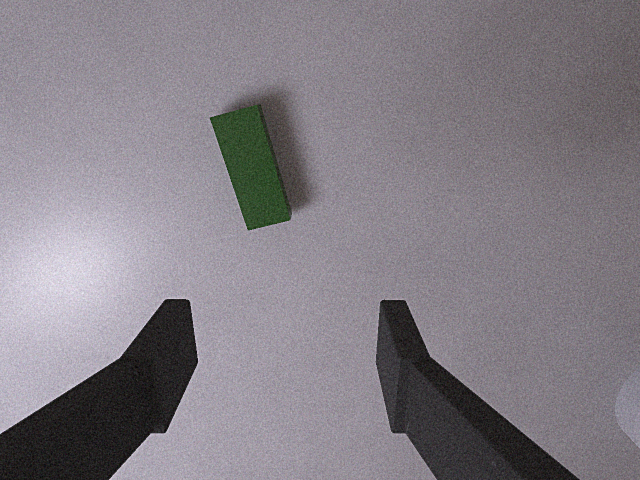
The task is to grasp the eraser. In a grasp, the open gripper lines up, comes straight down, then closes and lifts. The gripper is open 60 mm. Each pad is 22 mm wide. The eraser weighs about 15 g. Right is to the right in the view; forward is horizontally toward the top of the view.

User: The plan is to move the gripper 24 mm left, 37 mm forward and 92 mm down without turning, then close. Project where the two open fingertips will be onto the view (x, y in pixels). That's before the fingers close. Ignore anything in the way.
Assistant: (195, 169) and (308, 170)

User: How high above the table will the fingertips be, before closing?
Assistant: 8 mm

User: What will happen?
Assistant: It's held firmly, and lifts cleanly.

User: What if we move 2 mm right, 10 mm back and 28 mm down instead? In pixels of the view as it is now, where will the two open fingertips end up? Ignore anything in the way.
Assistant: (224, 313) and (371, 314)

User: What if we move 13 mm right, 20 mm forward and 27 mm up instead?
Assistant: (204, 327) and (454, 327)
